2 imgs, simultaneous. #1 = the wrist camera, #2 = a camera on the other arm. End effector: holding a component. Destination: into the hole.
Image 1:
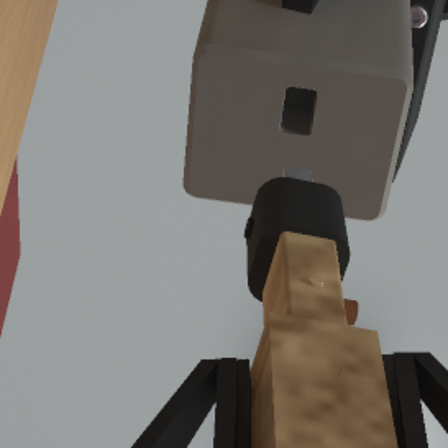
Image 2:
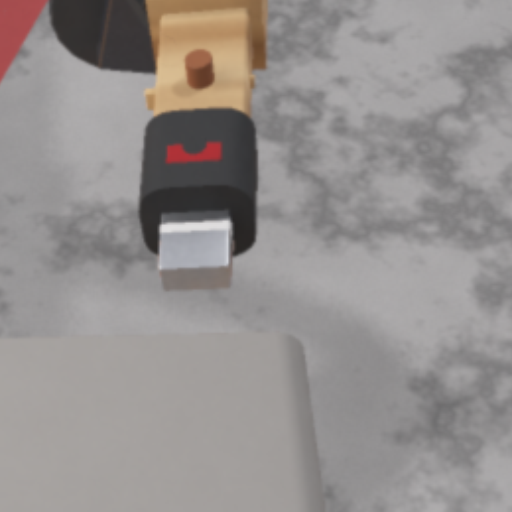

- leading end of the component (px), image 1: [291, 189]
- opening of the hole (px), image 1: [298, 111]
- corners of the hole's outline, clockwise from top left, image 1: [286, 86], [317, 90], [310, 136], [279, 132]
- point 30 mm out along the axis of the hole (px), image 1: [284, 245]
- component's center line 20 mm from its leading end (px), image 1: [299, 283]
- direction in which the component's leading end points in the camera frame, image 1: [-0.01, -0.57, 0.82]
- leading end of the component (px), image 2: [194, 278]
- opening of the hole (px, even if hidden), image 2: [191, 446]
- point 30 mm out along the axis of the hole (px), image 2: [176, 209]
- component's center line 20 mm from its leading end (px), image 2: [202, 127]
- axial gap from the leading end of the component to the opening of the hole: 20.2 mm
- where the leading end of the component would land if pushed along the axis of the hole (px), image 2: [206, 445]
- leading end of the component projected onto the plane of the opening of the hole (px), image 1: [299, 104]
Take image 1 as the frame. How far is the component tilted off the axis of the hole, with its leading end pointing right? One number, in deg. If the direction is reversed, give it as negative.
-6
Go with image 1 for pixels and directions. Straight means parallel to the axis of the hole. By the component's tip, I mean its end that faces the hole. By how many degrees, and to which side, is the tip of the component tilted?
6° to the left
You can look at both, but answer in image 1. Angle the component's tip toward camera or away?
toward
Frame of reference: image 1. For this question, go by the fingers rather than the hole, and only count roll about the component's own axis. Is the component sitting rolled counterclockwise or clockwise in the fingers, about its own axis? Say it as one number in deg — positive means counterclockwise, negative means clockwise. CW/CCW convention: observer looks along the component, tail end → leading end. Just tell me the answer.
-17
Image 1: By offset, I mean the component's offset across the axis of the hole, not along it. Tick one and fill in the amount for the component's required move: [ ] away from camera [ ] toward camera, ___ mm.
Away from camera, 1.3 mm
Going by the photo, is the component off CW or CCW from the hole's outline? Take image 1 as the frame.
It's off 7° CW.
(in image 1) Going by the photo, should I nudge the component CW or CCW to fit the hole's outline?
Nudge it 7° CCW.
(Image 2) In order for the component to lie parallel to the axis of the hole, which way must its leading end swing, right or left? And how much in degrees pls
5 deg right
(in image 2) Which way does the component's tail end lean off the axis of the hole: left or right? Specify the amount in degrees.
5 deg right
